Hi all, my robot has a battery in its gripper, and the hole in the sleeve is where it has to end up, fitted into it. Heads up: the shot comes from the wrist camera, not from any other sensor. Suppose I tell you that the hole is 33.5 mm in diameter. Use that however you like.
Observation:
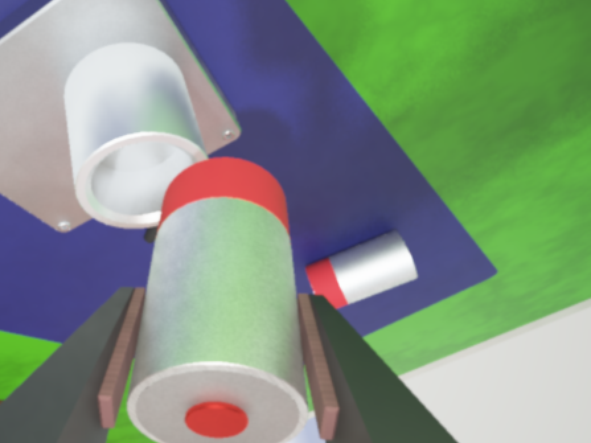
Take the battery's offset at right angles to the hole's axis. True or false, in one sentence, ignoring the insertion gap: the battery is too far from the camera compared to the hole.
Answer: False, it is not too far from the camera.

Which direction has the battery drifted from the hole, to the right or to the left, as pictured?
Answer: It has drifted to the right.

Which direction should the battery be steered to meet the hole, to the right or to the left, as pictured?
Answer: It should be steered to the left.

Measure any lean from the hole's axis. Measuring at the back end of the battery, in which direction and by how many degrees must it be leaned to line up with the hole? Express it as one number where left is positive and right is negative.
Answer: -13°

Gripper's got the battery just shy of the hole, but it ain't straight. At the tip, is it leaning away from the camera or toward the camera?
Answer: Away

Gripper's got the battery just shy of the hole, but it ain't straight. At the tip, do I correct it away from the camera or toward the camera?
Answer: Toward
